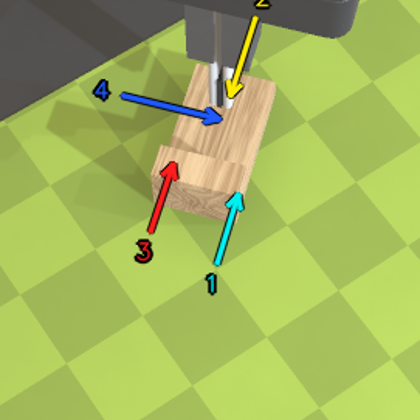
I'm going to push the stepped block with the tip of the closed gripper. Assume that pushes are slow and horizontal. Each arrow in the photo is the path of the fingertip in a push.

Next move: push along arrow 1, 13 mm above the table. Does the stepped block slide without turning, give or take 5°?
No

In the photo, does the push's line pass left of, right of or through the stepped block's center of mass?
Right of it

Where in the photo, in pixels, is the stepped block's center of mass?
(211, 151)

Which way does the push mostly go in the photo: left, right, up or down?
up
